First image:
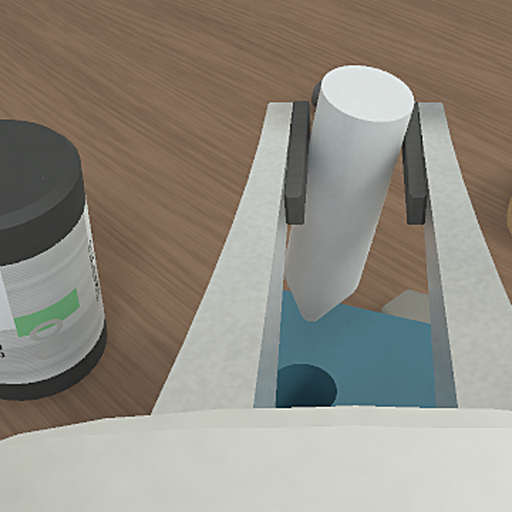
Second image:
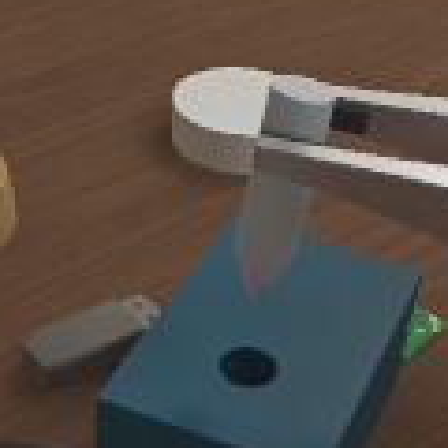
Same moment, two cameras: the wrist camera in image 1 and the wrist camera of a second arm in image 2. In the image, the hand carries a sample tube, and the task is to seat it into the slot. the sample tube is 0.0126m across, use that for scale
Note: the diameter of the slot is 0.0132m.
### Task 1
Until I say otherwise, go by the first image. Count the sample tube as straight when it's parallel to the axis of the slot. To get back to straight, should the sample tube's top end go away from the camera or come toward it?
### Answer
Away

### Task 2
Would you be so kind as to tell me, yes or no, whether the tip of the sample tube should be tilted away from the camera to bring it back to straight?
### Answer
No

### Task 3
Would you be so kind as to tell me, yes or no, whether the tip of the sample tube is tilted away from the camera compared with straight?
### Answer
Yes

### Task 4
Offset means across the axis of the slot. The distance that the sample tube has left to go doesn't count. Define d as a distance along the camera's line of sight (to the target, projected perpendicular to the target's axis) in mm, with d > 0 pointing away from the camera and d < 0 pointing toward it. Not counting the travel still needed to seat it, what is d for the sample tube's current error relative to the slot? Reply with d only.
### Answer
0.9

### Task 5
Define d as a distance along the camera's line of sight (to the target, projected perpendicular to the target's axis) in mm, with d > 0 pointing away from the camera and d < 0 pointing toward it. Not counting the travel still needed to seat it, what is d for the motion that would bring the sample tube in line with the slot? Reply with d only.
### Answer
-0.9

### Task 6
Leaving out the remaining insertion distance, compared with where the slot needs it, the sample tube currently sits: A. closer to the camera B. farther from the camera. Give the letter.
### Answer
B

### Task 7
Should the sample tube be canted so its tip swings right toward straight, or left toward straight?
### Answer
Right

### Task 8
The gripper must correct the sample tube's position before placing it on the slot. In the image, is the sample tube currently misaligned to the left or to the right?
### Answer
To the right
